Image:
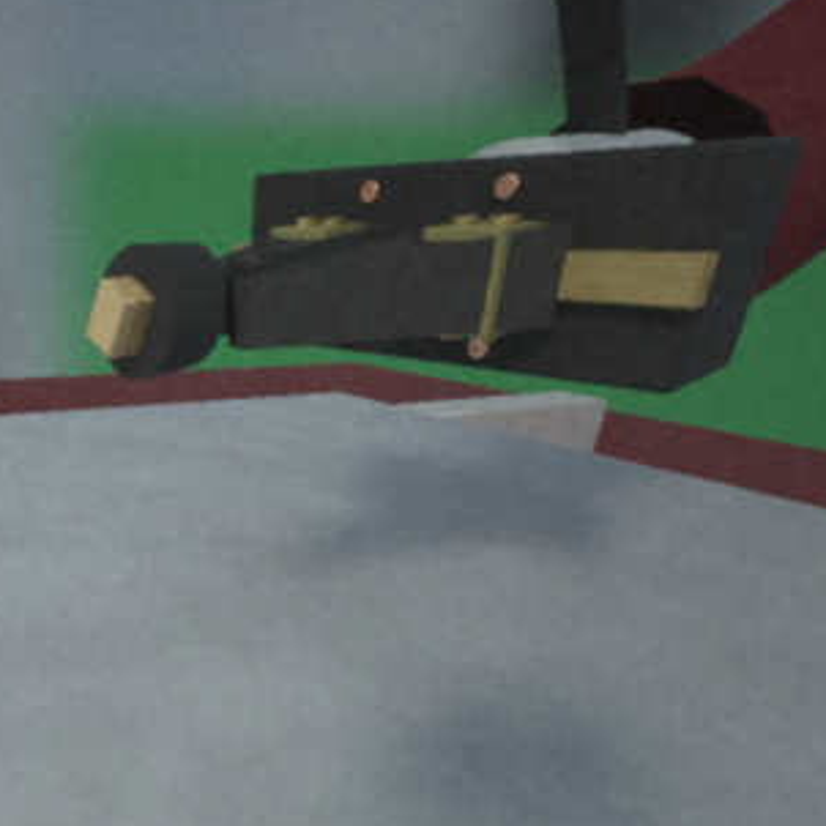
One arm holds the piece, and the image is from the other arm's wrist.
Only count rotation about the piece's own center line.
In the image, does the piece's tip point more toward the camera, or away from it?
Toward
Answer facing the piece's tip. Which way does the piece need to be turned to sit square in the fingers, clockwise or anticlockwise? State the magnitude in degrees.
28.1° anticlockwise
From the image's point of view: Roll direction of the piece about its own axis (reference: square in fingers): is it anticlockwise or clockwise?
Clockwise
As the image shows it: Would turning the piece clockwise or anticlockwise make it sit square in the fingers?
Anticlockwise
